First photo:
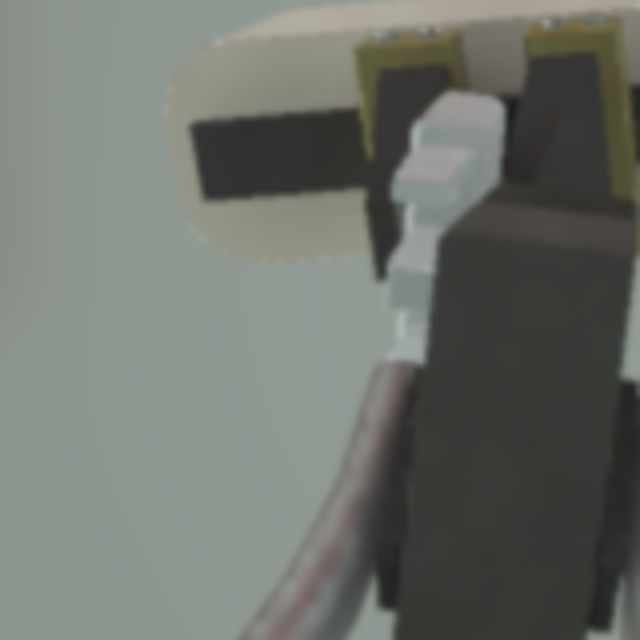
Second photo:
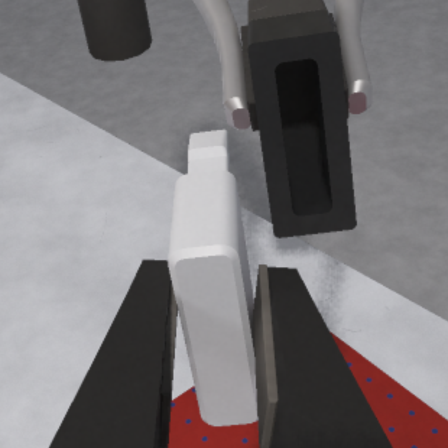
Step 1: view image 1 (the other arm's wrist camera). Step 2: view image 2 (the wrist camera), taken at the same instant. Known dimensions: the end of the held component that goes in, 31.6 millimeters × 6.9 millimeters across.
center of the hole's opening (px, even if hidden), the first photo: (545,365)
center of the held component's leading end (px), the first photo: (413,290)
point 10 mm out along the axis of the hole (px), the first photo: (551,348)
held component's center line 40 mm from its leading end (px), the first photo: (462,211)
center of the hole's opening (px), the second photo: (304,140)
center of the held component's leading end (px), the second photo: (219,196)
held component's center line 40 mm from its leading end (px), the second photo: (218,341)
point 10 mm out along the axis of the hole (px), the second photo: (308,159)
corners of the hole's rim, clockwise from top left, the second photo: (273,63), (317,57), (333,212), (293,217)
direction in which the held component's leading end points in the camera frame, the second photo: [0.02, -0.53, 0.85]
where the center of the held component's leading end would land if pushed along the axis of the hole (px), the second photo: (220,175)
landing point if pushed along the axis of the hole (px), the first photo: (400,305)
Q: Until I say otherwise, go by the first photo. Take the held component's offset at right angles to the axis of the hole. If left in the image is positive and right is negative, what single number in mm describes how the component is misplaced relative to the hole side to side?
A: +16.8 mm
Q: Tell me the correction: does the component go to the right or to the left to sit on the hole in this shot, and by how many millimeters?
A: To the right, 16.8 millimeters
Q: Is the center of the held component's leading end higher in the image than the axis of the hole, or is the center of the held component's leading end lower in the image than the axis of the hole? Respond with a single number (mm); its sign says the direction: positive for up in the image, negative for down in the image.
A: 7.5
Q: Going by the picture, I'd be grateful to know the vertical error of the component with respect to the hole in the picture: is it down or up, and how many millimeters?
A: Up, 7.5 mm
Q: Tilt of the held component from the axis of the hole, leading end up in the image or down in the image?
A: down
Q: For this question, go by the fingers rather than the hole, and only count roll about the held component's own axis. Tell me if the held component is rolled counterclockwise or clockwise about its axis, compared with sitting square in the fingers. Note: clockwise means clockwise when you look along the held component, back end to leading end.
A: counterclockwise
